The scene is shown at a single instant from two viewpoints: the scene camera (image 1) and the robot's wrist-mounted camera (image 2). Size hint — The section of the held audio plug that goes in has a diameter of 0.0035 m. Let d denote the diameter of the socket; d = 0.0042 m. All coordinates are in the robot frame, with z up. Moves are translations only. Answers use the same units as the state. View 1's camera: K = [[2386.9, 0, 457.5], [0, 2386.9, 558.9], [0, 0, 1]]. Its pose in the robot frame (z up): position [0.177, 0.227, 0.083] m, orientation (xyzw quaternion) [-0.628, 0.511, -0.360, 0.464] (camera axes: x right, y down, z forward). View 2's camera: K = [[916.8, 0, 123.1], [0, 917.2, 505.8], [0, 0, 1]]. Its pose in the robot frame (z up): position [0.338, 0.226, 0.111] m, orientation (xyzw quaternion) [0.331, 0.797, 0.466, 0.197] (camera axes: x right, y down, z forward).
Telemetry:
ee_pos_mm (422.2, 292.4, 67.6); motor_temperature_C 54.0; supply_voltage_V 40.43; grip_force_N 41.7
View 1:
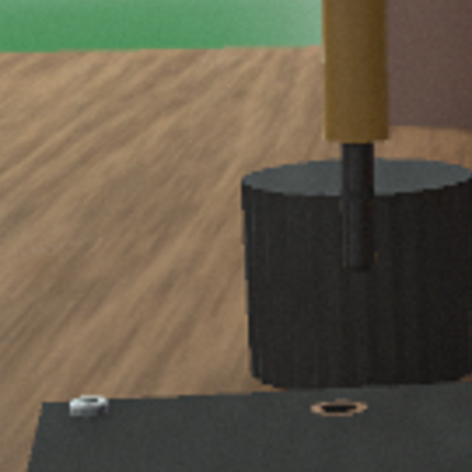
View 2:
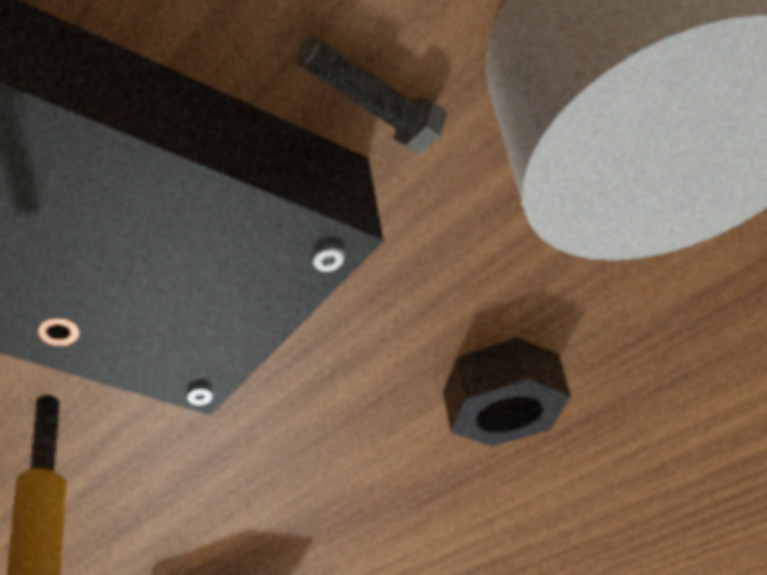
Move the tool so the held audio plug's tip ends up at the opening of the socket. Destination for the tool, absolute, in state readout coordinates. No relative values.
(425.2, 296.1, 51.2)
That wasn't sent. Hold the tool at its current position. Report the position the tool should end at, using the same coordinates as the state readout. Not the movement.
(422.2, 292.4, 67.6)
